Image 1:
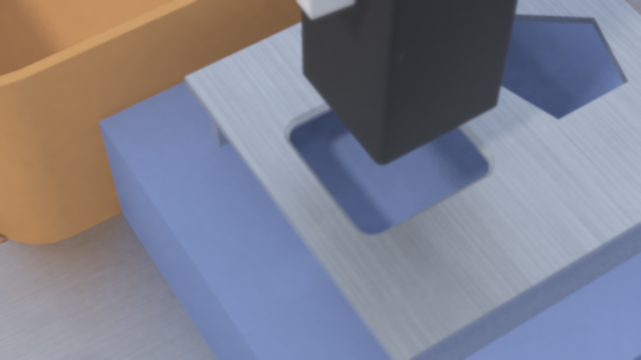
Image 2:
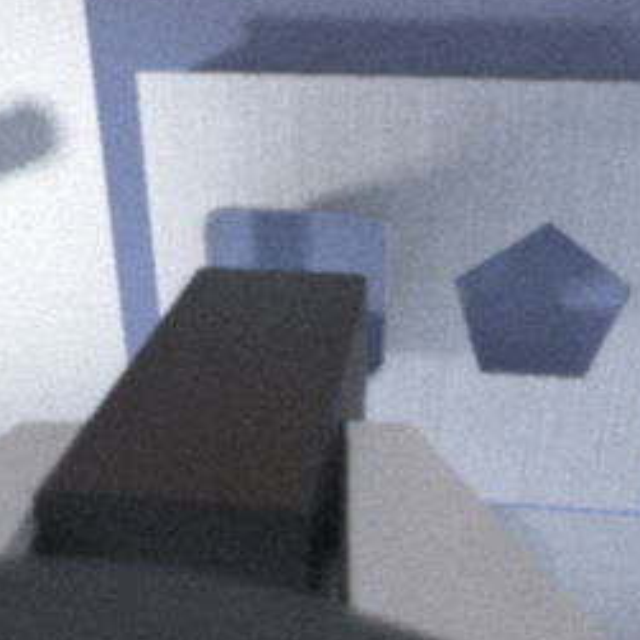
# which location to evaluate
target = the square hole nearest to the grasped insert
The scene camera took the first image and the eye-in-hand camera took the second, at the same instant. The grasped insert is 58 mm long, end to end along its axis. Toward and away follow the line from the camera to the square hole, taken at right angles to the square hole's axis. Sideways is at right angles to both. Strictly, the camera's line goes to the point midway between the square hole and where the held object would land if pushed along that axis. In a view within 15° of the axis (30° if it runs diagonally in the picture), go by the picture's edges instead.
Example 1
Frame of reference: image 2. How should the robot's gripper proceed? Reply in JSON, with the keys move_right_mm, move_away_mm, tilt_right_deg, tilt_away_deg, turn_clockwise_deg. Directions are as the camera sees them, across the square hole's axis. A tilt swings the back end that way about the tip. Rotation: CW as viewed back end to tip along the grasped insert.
{"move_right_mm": -0.9, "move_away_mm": -0.5, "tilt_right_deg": 0, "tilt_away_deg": 0, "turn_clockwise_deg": 0}

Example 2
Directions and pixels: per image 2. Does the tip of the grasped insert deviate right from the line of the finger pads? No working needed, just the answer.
yes
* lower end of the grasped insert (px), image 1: (399, 86)
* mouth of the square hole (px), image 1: (388, 147)
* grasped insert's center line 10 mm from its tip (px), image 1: (402, 49)
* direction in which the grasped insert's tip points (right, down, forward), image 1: [0.00, 0.57, 0.82]
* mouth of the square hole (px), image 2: (297, 298)
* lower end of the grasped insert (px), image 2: (282, 349)
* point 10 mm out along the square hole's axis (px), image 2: (287, 322)
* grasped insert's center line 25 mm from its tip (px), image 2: (248, 432)
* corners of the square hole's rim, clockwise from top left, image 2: (207, 211), (386, 217), (382, 380), (218, 371)
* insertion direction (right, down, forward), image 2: [0.12, -0.47, 0.87]
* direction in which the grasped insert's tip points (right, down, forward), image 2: [0.12, -0.47, 0.87]
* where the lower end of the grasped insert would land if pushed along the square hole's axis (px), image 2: (301, 303)
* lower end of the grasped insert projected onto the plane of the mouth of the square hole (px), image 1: (394, 148)

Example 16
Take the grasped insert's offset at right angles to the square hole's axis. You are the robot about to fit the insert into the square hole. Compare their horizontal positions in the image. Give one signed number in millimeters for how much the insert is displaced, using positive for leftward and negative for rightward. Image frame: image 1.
-1.0 mm
